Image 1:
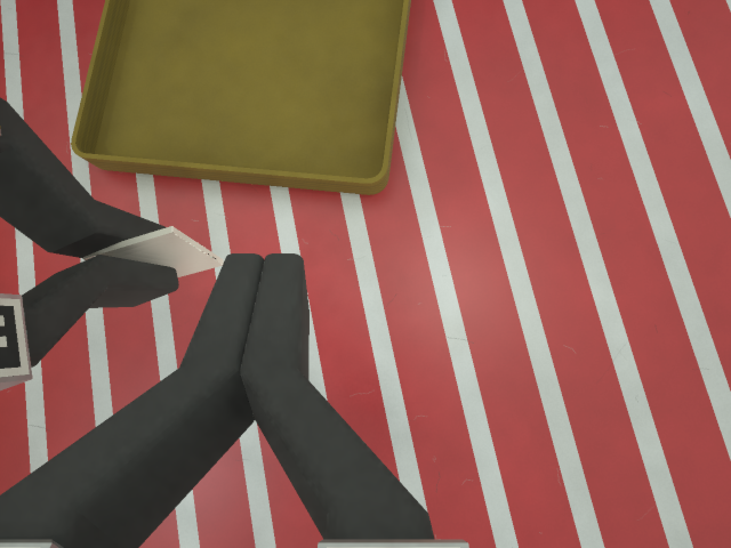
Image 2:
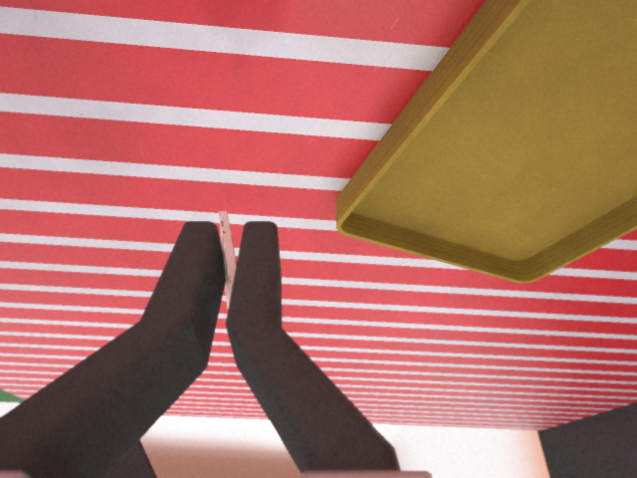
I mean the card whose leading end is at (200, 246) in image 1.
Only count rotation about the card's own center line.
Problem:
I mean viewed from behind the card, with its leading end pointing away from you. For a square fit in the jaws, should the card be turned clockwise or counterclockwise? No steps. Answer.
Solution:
Clockwise

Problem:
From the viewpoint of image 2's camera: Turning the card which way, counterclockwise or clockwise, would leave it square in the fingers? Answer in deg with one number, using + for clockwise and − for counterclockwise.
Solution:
+15

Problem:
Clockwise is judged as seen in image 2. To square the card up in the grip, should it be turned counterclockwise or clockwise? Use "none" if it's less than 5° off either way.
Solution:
Clockwise
